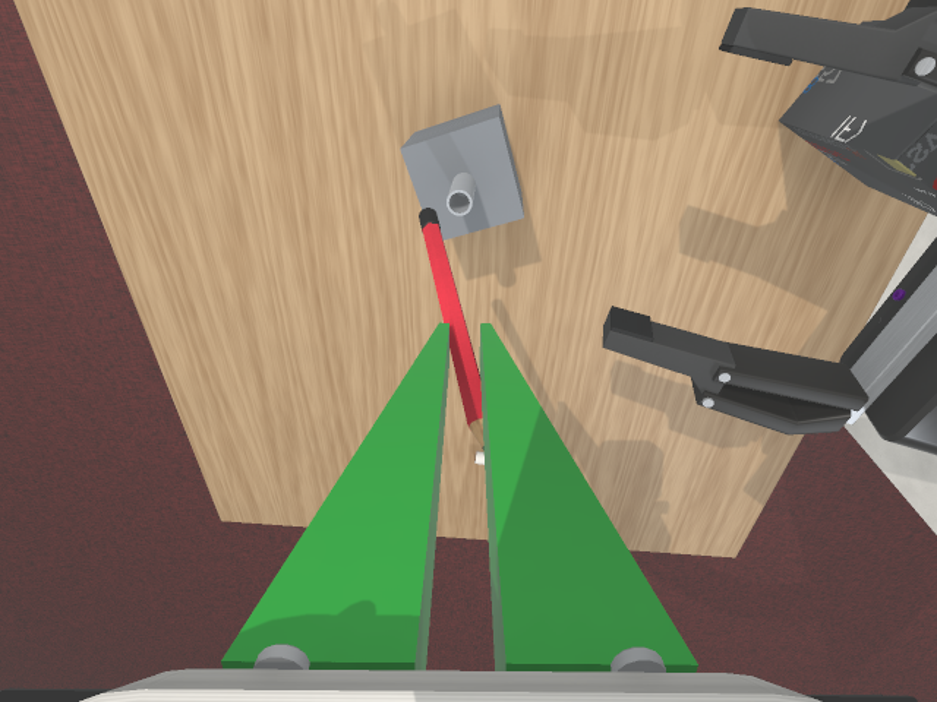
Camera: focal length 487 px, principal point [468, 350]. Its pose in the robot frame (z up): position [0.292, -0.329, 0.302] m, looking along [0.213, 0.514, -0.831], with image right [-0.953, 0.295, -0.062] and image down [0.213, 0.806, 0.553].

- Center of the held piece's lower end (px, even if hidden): [427, 214]
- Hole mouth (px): [459, 203]
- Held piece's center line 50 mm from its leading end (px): [447, 291]
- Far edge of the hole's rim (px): [455, 212]
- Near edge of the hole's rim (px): [462, 193]
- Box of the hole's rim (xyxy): [449, 192, 469, 213]
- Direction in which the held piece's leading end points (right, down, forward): [-0.20, -0.74, 0.64]
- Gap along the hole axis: 17.2 mm
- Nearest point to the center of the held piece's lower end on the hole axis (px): [456, 215]
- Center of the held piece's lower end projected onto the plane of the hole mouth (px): [432, 202]
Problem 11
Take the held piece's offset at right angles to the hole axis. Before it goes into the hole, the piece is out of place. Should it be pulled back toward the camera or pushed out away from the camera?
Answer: Pulled back
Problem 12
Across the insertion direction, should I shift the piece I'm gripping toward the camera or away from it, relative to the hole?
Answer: I should shift it toward the camera.
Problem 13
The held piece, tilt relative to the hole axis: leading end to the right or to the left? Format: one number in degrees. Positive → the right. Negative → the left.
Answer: -19
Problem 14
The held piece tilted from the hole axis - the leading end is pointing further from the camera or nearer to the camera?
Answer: Nearer
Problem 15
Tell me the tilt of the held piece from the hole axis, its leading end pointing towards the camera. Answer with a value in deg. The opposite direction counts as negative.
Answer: 10
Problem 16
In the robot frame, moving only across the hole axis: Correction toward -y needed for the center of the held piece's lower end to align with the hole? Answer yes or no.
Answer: No
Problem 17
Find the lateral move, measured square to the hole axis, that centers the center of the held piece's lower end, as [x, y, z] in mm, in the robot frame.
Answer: [-11.9, 3.6, 0.0]
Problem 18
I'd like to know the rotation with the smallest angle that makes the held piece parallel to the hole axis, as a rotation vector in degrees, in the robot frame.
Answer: [19, 10, 0]
